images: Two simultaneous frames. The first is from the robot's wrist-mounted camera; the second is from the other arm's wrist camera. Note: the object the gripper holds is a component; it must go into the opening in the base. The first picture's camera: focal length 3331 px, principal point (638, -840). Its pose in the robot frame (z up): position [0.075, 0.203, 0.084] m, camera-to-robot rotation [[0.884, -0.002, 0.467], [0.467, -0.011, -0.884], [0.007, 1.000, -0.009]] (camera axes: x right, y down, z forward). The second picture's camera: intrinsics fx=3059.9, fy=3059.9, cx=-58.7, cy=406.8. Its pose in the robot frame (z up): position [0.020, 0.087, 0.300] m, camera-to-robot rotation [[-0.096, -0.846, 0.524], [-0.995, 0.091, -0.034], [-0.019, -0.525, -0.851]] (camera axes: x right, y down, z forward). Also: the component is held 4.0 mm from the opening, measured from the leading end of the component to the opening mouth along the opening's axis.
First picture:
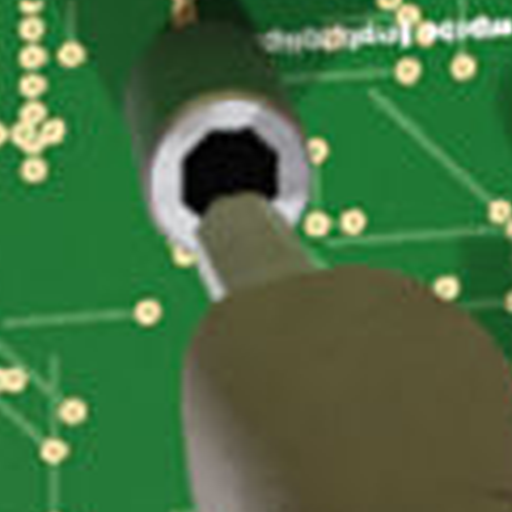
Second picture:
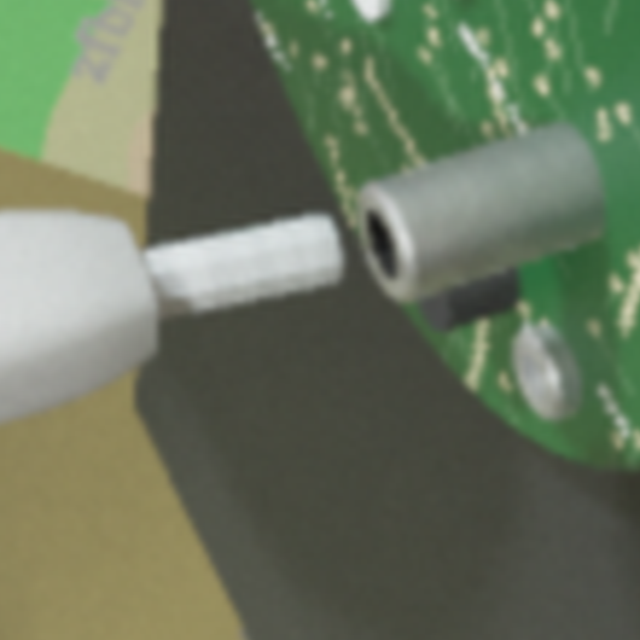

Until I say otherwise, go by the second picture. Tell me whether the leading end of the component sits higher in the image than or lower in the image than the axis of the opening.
higher
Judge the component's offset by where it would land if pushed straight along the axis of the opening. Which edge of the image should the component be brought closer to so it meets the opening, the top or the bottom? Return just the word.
bottom
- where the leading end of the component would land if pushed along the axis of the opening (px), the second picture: (384, 230)
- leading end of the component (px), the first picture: (238, 237)
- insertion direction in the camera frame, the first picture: [-0.22, 0.01, 0.98]
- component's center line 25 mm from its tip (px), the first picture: (362, 457)
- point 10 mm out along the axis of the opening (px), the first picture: (250, 241)
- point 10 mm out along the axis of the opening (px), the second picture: (244, 291)
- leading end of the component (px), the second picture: (329, 248)
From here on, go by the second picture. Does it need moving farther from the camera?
Yes.
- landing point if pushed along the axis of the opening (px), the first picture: (230, 212)
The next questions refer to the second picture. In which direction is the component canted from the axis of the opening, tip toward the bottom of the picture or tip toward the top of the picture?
down
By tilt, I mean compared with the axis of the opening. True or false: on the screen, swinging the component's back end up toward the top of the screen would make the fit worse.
True
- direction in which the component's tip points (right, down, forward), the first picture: [-0.31, -0.05, 0.95]
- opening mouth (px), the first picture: (229, 177)
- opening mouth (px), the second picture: (382, 245)
